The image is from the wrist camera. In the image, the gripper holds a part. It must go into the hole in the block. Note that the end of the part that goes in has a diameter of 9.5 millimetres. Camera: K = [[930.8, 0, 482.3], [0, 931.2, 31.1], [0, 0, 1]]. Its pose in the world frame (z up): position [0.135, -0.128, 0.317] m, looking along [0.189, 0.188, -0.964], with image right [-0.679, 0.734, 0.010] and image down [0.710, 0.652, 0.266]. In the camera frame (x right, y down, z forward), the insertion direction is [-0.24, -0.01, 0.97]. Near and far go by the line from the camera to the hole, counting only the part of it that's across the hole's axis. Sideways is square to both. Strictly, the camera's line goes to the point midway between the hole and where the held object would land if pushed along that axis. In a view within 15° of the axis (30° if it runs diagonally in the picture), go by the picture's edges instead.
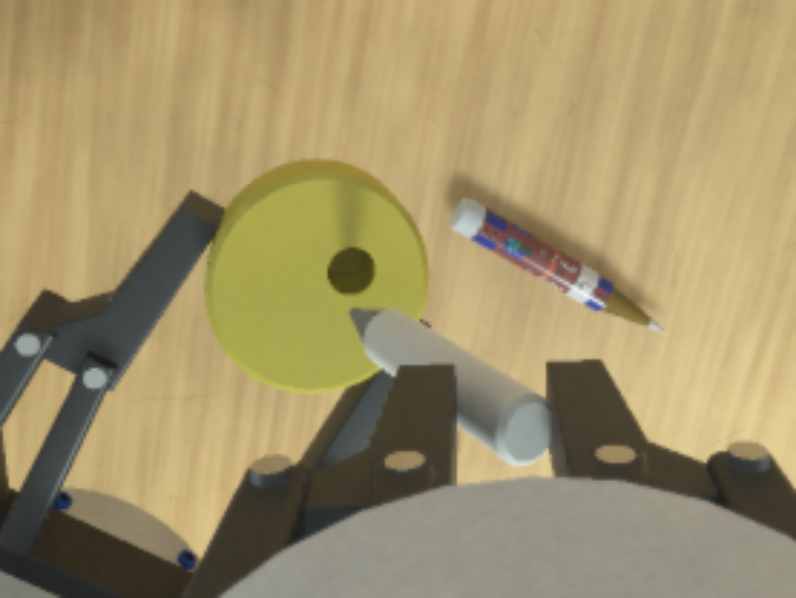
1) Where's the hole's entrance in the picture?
(351, 271)
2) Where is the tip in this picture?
(353, 312)
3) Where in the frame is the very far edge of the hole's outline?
(360, 292)
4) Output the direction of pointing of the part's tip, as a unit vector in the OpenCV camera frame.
[-0.50, 0.00, 0.86]
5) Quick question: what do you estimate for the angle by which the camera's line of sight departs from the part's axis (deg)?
28°
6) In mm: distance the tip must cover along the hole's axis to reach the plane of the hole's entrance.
3.6 mm
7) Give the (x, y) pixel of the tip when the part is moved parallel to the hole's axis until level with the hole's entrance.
(351, 307)
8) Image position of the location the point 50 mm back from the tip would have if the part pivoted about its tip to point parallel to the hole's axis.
(388, 409)
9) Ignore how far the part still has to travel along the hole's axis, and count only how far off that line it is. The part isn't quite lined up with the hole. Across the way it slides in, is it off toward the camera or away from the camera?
away
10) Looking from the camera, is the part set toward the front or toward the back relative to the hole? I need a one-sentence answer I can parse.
It is set toward the back.
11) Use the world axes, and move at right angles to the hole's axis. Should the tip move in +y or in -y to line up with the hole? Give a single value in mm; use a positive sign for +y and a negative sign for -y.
-5.0
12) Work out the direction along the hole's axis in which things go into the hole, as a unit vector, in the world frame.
[0.34, 0.00, -0.94]
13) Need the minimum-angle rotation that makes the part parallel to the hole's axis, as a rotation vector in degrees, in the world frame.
[11, 11, 4]
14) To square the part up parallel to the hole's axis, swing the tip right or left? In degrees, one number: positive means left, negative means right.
-15
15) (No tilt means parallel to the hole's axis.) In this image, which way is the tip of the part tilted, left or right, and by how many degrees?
Left, 15 degrees
